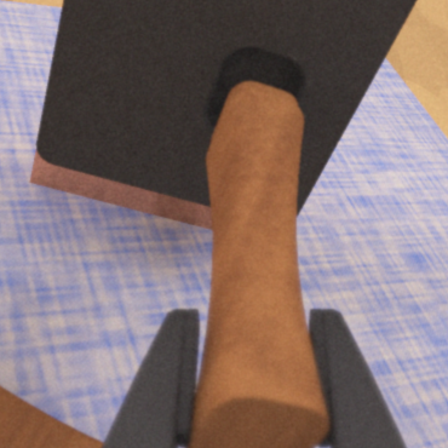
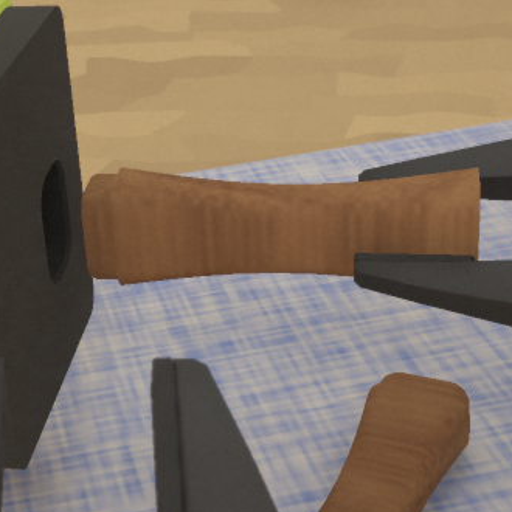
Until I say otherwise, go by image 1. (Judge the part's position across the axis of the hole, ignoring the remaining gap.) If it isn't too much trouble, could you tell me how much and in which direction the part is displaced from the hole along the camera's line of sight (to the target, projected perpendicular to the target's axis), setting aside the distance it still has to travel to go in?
1 mm away from the camera

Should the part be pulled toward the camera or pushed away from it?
pulled

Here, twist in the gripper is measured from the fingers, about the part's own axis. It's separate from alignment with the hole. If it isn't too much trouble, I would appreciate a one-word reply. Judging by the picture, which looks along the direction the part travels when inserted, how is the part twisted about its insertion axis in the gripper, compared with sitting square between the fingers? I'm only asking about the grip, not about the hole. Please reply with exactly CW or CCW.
CW

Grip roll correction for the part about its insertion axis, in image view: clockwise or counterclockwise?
counterclockwise

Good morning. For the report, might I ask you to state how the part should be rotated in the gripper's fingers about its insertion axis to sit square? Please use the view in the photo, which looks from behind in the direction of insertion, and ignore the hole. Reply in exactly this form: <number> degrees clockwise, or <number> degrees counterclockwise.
20 degrees counterclockwise
